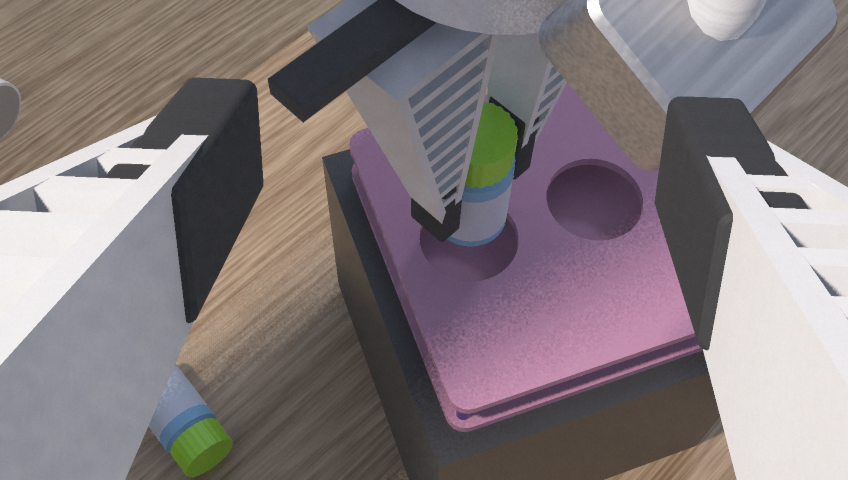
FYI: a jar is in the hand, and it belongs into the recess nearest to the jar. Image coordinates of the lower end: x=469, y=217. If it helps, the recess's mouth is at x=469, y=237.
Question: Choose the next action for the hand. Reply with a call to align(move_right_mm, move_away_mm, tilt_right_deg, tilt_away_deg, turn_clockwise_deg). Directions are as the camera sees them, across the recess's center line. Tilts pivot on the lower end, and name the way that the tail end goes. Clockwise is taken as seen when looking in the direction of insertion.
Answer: align(0.7, -2.5, 0, 0, 0)
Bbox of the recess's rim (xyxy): [419, 195, 518, 281]
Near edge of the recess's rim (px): x=464, y=281
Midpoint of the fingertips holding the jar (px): x=471, y=190
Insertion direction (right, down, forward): [-0.02, 0.50, 0.87]
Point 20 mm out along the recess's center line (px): x=472, y=206
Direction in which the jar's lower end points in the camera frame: [-0.01, 0.50, 0.87]
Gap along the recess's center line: 8.7 mm
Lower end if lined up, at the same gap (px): x=470, y=224
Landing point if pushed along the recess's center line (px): x=467, y=230
